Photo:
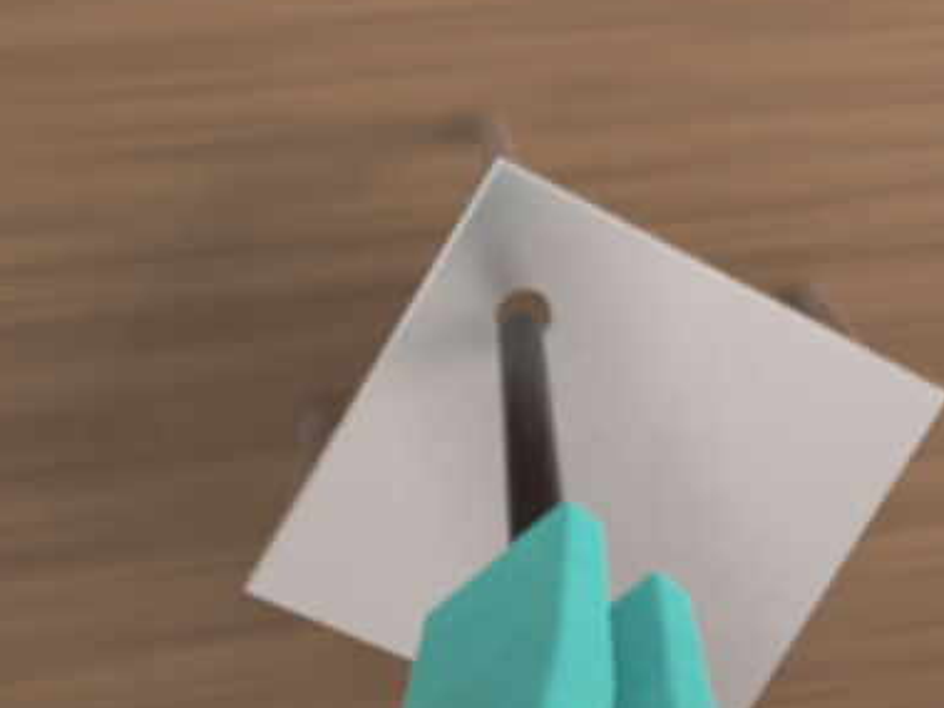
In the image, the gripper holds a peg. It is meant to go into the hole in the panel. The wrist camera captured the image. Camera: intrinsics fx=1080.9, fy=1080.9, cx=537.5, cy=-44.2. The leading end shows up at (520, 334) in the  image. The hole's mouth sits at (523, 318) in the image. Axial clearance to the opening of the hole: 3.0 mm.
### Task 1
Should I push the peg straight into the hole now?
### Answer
No. Tilt the peg's rear end 5 degrees right and 2 degrees toward the camera, pivoting on its leading end. Move the peg 1 mm right and 1 mm toward the camera. Then slide it straight in.
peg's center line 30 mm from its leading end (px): (534, 492)
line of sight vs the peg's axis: 32 degrees
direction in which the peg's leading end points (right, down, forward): [-0.06, -0.21, 0.98]
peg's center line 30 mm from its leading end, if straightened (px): (554, 475)
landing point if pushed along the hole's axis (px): (518, 323)
